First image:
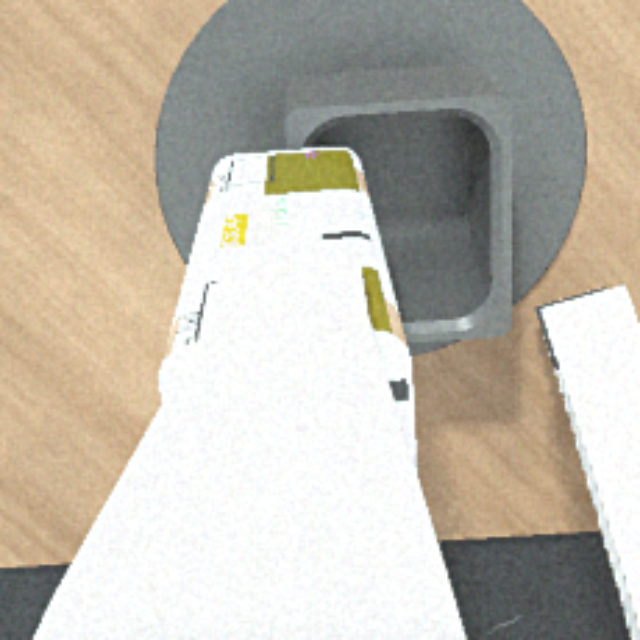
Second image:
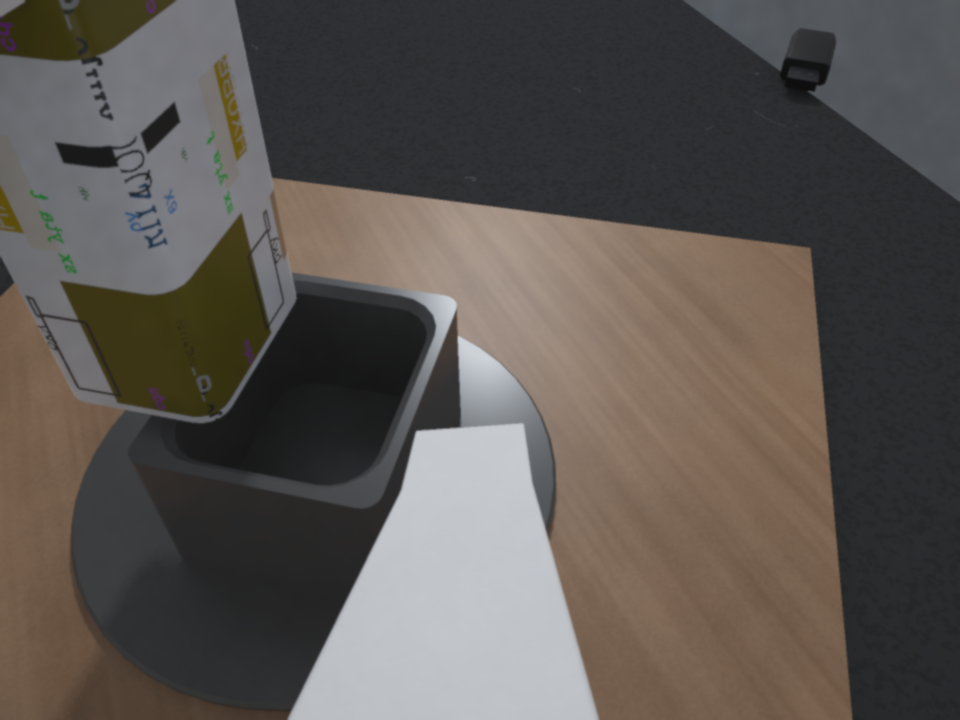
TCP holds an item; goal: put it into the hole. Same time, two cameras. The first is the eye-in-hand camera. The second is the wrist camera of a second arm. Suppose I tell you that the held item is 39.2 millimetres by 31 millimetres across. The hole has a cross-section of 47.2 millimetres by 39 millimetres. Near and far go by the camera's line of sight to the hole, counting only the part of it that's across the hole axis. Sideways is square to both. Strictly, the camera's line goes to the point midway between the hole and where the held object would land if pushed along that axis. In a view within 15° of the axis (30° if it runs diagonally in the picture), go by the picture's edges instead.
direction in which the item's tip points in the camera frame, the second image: [0.00, 0.71, 0.70]
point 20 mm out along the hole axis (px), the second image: (288,291)
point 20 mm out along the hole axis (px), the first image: (412,262)

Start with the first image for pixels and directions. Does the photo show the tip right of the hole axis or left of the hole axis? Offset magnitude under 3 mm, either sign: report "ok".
left

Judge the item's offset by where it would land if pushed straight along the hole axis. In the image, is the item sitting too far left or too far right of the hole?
Left
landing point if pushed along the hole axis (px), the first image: (293,234)
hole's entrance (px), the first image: (402,227)
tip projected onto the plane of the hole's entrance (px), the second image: (195,351)
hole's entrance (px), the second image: (306,371)
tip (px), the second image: (191,339)

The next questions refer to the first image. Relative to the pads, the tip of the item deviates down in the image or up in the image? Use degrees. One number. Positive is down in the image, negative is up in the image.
0.9
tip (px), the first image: (293,239)
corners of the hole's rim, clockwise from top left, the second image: (264,281), (436,307), (360,487), (153,446)

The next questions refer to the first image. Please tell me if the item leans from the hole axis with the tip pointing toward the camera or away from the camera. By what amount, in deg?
0.5° away
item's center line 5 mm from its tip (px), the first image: (293,248)
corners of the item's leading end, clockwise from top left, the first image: (210,156), (360,144), (371,318), (229,329)

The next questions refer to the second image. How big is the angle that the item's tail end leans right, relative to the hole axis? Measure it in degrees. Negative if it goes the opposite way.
0.8

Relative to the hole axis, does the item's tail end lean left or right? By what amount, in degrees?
0.8° right
